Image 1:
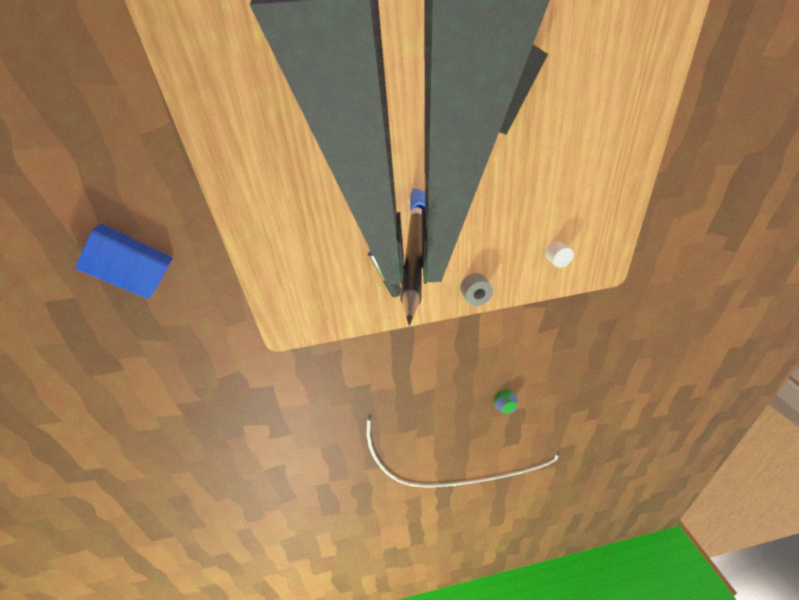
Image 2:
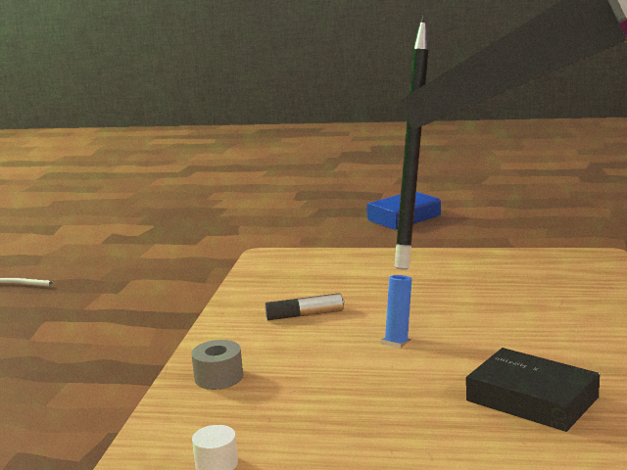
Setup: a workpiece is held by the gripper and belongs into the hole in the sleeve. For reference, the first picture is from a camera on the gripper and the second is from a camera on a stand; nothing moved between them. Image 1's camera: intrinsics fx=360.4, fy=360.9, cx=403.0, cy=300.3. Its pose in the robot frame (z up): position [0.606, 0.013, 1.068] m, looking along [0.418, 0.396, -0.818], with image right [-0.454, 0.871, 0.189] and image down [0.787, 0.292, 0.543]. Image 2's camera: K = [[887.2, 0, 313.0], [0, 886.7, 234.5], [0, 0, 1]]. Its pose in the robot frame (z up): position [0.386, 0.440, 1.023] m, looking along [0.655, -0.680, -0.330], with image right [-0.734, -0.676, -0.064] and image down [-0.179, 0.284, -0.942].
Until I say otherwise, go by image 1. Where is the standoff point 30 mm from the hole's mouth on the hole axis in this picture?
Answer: (421, 225)
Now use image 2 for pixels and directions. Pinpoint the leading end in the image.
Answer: (401, 268)
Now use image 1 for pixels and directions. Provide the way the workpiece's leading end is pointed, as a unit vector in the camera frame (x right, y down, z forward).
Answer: [0.05, -0.49, 0.87]
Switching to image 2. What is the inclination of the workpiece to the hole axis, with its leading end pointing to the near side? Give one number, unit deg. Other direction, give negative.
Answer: 3
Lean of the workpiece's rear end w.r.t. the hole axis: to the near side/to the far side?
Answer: far side
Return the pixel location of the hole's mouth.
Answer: (400, 277)
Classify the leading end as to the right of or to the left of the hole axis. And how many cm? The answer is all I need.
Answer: right, 0.03 cm
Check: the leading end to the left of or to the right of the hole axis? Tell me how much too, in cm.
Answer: right, 0.03 cm
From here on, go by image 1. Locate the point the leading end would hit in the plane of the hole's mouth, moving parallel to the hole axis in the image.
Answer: (416, 211)
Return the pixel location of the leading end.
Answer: (416, 213)
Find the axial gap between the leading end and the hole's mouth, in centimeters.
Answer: 0.43 cm
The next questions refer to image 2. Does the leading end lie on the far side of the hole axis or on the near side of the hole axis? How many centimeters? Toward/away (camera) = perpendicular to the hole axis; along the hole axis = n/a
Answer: far side, 0.20 cm
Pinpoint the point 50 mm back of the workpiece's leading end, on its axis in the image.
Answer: (410, 173)
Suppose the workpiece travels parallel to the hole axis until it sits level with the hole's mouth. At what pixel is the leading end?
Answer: (401, 276)
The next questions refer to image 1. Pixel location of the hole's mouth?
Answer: (419, 211)
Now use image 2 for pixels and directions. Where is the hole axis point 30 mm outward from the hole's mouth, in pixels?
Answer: (404, 220)
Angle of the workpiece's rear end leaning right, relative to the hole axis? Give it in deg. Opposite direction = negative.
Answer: 1
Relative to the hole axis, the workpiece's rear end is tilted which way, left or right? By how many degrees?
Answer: right, 1°
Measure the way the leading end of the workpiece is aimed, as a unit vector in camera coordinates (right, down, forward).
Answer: [-0.07, 0.99, 0.12]
